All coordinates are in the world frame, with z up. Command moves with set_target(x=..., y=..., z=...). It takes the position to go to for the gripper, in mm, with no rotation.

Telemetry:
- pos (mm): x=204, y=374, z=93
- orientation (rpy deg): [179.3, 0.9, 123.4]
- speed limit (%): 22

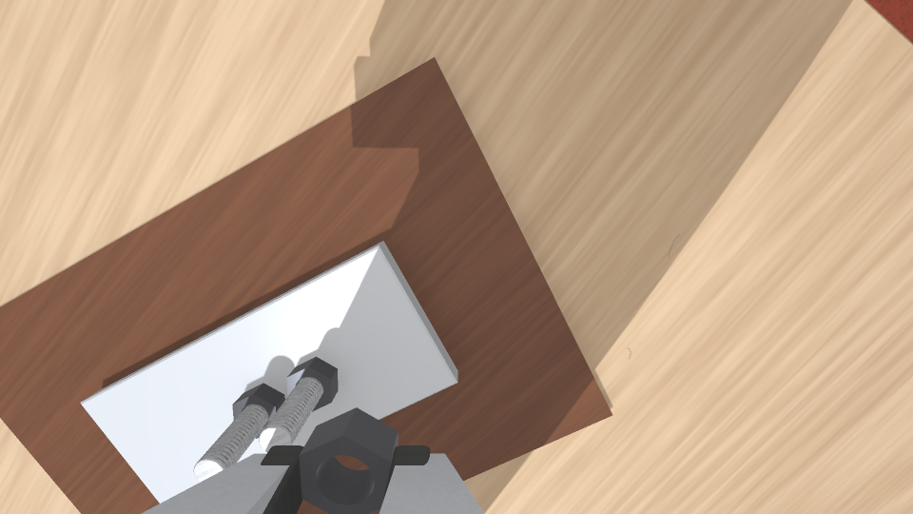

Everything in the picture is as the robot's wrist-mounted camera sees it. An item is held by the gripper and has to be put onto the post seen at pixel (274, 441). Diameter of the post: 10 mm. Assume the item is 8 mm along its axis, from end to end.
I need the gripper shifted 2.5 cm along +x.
set_target(x=229, y=374, z=93)
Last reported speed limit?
22%
